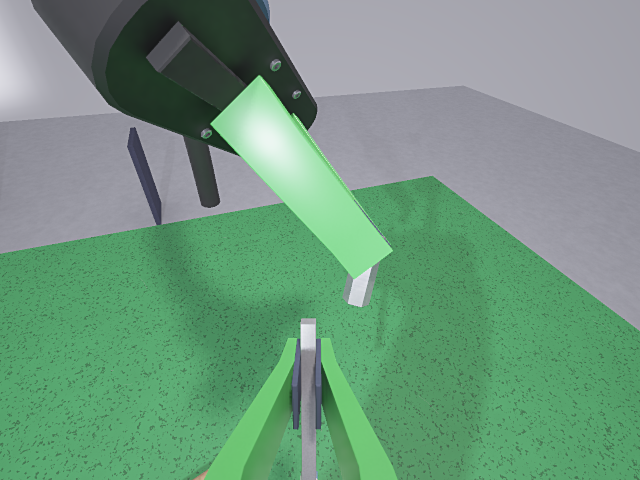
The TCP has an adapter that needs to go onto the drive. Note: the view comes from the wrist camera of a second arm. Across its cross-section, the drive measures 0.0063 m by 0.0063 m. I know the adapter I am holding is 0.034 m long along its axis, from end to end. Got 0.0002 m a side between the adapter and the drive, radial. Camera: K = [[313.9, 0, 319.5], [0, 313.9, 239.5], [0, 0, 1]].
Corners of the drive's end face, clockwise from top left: (301, 318), (316, 318), (315, 324), (300, 324)

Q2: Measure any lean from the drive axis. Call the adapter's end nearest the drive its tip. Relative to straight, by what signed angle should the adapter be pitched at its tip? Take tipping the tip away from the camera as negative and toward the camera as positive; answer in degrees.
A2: +5°

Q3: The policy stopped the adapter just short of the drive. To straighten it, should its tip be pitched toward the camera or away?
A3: Its tip should be pitched toward the camera.
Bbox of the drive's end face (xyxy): [300, 318, 316, 324]

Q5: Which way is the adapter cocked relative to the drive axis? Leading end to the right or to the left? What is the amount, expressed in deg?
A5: 12° left
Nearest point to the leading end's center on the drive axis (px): (308, 316)

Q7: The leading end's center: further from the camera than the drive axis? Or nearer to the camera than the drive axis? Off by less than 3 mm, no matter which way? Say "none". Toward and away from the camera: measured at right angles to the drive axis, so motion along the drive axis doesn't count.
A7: Further
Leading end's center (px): (355, 301)
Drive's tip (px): (308, 321)
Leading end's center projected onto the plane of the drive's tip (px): (355, 305)
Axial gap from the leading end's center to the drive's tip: 0.0020 m
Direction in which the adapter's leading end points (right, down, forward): [-0.20, 0.96, 0.20]
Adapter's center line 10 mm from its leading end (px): (360, 282)

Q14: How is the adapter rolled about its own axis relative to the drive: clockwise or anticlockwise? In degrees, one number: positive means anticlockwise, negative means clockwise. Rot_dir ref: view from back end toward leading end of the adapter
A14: -10

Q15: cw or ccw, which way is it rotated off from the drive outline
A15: cw
